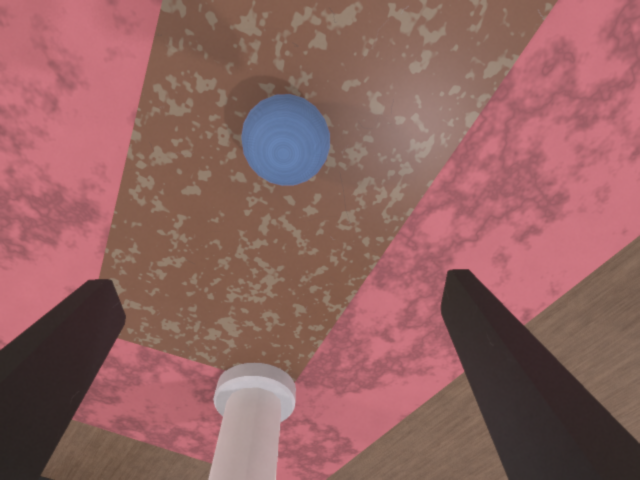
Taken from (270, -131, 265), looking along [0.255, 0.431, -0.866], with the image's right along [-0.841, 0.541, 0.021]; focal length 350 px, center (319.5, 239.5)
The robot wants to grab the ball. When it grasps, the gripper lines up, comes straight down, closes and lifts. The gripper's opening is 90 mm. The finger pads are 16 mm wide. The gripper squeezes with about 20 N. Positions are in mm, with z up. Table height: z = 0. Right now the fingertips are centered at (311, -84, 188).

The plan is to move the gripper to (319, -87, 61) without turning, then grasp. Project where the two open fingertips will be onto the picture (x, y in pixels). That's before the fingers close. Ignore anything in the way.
(207, 164) and (359, 160)

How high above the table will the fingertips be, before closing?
61 mm

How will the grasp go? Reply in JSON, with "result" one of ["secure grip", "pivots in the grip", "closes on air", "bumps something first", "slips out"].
{"result": "closes on air"}

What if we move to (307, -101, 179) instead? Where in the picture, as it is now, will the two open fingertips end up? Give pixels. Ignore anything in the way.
(95, 230) and (420, 222)

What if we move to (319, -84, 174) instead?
(120, 282) and (404, 274)
